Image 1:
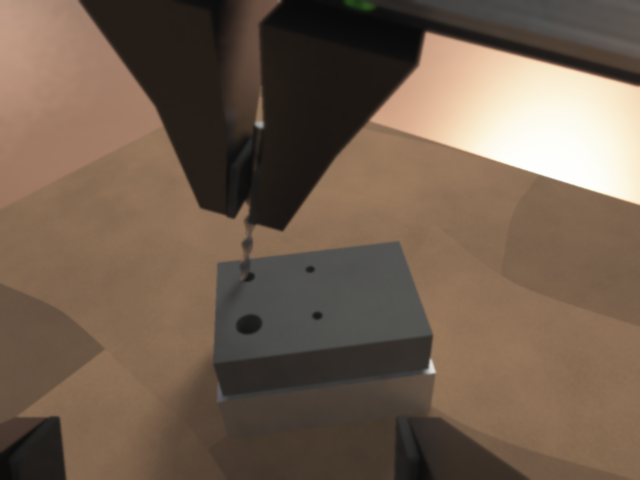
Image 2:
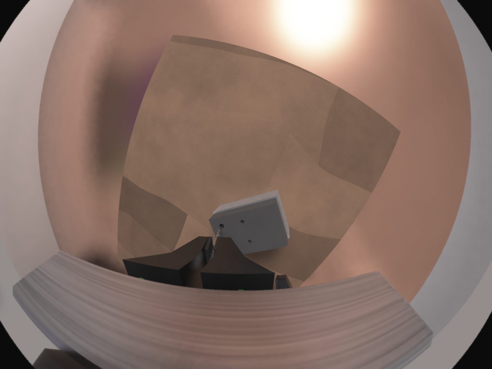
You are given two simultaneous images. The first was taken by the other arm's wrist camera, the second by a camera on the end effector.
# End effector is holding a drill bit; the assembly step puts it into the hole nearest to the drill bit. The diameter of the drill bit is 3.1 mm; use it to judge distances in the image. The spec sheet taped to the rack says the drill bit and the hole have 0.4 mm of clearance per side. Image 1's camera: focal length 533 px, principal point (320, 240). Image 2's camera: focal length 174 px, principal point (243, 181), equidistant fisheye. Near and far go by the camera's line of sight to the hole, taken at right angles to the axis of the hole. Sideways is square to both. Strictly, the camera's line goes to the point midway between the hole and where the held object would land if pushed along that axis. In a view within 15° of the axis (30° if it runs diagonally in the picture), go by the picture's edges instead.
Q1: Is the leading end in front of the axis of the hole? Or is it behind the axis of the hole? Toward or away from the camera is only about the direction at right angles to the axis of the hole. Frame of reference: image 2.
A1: Behind
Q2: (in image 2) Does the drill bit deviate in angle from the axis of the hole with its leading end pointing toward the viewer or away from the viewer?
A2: Away
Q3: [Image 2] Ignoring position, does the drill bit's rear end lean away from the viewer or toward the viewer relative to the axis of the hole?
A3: Toward
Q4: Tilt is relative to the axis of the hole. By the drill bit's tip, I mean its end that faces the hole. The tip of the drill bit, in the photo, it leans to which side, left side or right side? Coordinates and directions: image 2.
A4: left
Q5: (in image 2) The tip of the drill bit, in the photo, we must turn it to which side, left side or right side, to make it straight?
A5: right
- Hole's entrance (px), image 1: (248, 276)
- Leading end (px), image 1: (243, 279)
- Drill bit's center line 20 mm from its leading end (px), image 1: (249, 224)
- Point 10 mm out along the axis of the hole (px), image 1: (242, 249)
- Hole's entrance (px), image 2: (221, 226)
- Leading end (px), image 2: (220, 227)
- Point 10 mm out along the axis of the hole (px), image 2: (217, 232)
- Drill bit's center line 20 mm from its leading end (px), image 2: (216, 240)
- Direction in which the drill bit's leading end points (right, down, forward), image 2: [0.00, -0.19, 0.98]
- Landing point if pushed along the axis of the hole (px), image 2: (220, 227)
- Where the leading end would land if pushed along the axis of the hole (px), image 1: (243, 280)
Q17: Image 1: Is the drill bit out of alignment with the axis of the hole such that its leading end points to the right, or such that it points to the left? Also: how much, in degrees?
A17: Left, 12°
